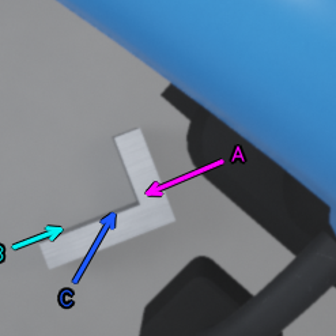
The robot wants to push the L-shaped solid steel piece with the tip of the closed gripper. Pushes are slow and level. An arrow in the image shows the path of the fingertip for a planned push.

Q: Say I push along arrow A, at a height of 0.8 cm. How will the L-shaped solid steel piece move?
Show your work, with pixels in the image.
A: The push goes from (221, 161) to (148, 193).
In the image, it goes mostly left.
The center of mass is at (117, 207).
The push's line passes through the center of mass.
Pushing left, through the center of mass, slides it with almost no turn.
Answer: It slides along with almost no turn.
